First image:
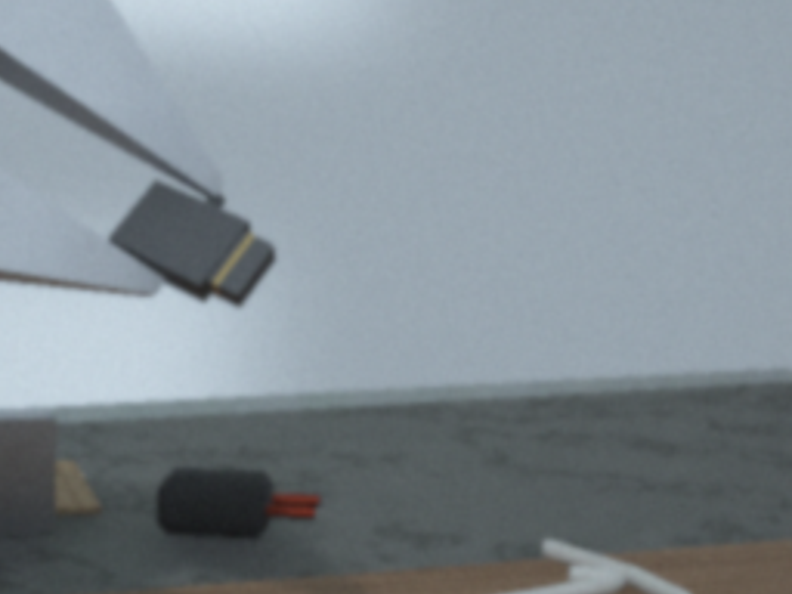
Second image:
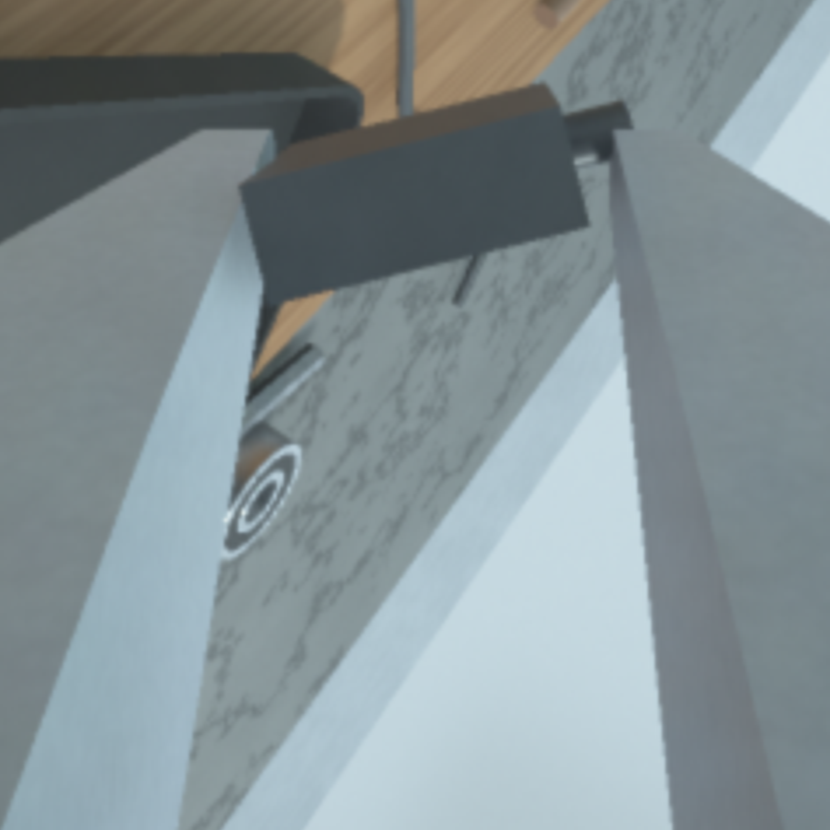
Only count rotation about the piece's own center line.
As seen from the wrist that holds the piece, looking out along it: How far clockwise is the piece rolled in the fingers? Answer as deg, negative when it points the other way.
-14
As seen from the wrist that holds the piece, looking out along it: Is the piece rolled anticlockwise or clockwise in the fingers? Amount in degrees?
14 degrees anticlockwise
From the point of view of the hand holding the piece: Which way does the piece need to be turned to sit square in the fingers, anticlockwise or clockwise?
Clockwise
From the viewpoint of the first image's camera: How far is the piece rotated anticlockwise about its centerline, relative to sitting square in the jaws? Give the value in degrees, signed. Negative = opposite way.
-14
